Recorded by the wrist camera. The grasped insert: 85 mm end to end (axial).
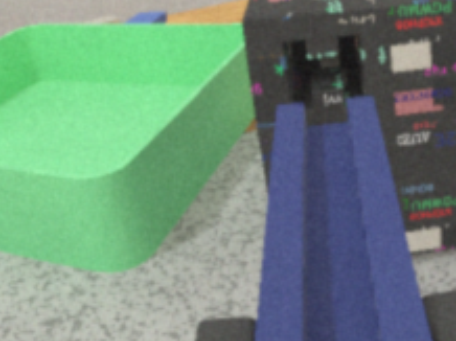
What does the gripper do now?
It's lined up and straight, so slide it straight in.
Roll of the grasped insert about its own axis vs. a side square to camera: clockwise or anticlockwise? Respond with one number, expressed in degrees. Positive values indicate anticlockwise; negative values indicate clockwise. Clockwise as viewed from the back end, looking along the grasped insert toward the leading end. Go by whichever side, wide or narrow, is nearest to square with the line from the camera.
+2.3
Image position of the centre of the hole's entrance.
(325, 74)
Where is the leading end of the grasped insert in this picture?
(329, 140)
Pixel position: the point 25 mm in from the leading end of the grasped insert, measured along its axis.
(334, 201)
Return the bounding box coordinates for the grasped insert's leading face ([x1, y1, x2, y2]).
[284, 100, 373, 178]
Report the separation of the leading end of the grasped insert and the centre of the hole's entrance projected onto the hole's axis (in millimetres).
40.5
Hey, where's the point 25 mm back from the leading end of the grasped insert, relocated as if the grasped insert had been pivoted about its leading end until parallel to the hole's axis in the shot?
(334, 201)
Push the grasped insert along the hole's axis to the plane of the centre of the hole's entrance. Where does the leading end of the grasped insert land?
(324, 73)
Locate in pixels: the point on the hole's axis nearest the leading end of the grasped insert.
(330, 141)
